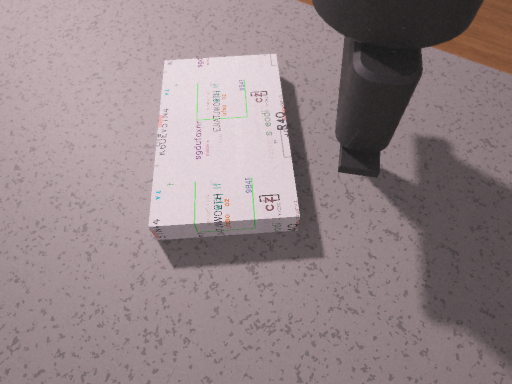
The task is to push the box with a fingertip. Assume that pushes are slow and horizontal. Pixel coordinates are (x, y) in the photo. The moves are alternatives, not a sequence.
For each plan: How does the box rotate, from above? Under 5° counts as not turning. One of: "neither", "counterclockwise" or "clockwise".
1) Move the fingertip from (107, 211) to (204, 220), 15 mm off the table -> counterclockwise
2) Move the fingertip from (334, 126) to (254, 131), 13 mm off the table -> neither
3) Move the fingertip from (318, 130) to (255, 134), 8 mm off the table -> neither
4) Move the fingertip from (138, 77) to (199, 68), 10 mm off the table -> clockwise
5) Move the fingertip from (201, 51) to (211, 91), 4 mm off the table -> neither
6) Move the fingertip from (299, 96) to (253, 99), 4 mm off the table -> counterclockwise
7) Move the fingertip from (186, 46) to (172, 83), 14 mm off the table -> counterclockwise
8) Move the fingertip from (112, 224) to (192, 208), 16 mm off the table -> counterclockwise
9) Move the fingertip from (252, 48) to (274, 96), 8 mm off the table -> clockwise
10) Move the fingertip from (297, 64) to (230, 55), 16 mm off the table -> counterclockwise
